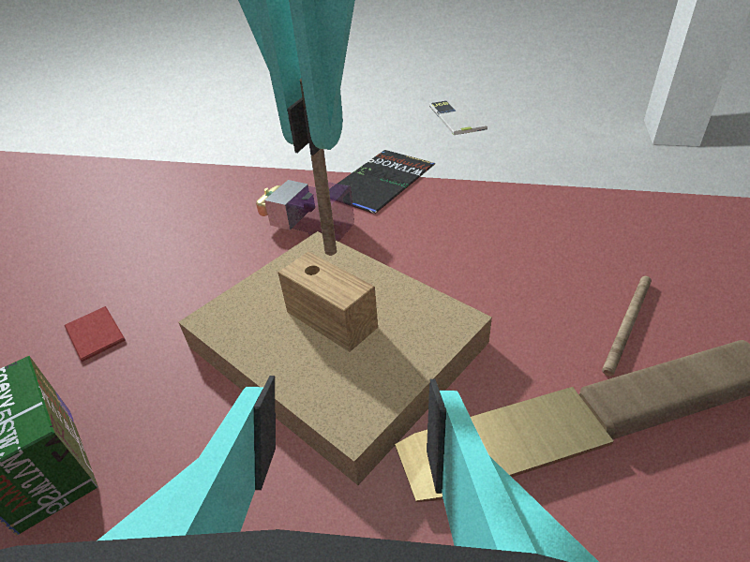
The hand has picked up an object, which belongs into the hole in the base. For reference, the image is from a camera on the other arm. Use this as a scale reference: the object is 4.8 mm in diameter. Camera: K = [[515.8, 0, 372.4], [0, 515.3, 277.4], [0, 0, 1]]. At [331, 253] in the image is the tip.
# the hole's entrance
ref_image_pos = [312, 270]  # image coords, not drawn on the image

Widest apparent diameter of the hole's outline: 15 px
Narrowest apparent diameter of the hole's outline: 9 px
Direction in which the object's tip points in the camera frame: [0.06, 0.77, 0.64]
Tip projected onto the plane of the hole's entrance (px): [334, 276]
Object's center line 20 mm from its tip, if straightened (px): [324, 209]

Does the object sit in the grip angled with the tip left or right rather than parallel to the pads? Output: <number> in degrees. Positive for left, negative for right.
0

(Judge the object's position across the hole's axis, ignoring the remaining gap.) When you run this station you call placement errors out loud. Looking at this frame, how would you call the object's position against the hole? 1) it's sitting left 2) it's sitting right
2

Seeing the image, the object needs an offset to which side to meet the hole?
The left

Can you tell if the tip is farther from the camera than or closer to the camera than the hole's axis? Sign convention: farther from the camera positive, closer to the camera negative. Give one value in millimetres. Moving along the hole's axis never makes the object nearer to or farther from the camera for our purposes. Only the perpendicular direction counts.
-6.4

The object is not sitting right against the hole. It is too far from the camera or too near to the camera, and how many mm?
Too near to the camera, by 6.4 mm.
